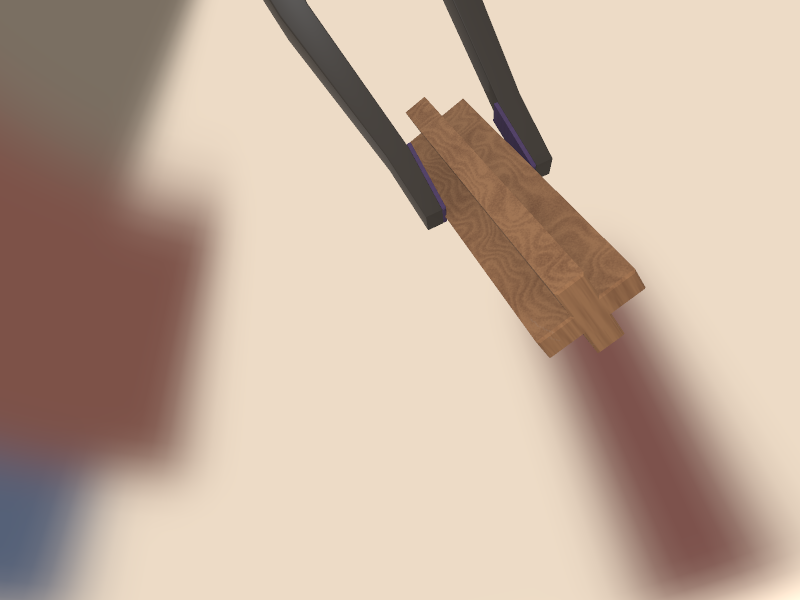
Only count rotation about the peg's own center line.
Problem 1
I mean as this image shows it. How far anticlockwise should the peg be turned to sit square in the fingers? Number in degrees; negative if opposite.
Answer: -17
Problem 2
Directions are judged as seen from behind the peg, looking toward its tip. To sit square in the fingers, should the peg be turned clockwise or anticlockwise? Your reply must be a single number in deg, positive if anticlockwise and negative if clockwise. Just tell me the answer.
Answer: 17
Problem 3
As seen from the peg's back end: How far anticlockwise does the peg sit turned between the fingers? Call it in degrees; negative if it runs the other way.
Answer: -17
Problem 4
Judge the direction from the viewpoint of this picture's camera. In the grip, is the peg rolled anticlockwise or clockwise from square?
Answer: Anticlockwise
